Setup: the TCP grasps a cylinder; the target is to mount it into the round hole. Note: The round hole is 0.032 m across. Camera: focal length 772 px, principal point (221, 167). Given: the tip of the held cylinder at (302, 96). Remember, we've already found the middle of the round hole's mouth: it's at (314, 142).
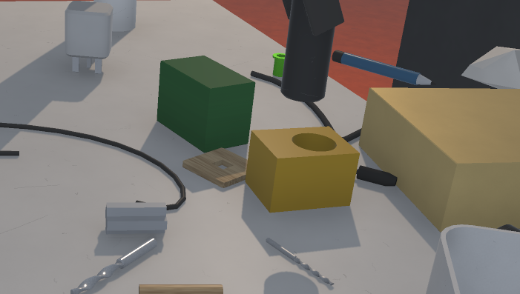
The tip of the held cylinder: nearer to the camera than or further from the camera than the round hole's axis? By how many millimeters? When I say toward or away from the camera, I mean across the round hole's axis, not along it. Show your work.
Tip at (302, 96), round hole at (314, 142)
Gap along the axis ≈ 37.6 mm
Pushed straight in, it lands at (294, 146)
Its miss has a component of 7.1 px nearer to the camera
Scale that way ≈ 0.55 px/mm
Offset = 7.1 / 0.55 = 12.9 mm
=> 12.9 mm nearer
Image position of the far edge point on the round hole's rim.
(315, 133)
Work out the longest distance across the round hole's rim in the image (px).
45
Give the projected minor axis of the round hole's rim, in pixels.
17
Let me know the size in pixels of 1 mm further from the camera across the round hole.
0.5
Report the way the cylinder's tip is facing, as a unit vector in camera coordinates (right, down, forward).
[-0.09, 0.91, 0.40]
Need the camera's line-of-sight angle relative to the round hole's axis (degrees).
67
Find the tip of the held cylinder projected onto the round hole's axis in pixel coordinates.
(322, 92)
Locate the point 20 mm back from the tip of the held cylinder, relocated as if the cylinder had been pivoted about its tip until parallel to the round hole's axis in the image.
(306, 67)
